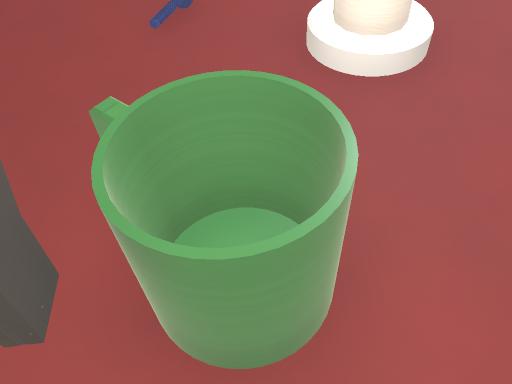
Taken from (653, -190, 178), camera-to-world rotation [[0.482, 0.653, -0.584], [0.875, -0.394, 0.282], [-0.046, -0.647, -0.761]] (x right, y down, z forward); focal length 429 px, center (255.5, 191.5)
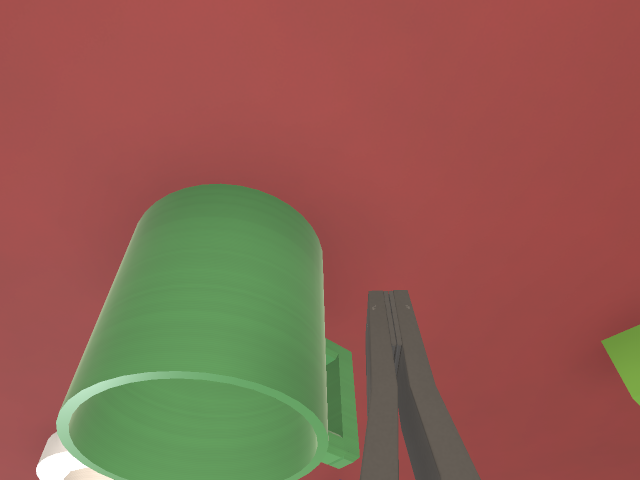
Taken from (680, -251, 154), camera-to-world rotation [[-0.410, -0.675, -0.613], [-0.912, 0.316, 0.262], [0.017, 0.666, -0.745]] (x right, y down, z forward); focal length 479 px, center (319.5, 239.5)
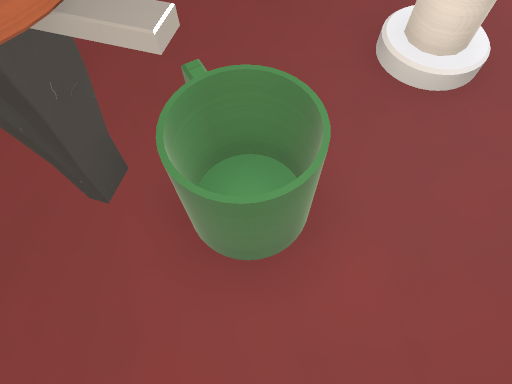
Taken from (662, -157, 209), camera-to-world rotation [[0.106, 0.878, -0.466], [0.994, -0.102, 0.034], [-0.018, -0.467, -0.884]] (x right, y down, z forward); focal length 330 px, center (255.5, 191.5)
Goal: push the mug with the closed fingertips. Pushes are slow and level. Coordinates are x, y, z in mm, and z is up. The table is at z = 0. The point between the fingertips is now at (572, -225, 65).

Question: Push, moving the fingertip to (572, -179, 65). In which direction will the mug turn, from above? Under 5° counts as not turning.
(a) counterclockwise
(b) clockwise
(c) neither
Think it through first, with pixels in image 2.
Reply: The push goes from (385, 315) to (249, 355).
In image 2, it goes mostly left.
The center of mass is at (230, 328). Projected to the push's height, it's at (220, 398).
The push's line passes above the center of mass.
Pushing left, above the center of mass, turns it counterclockwise.
Answer: a
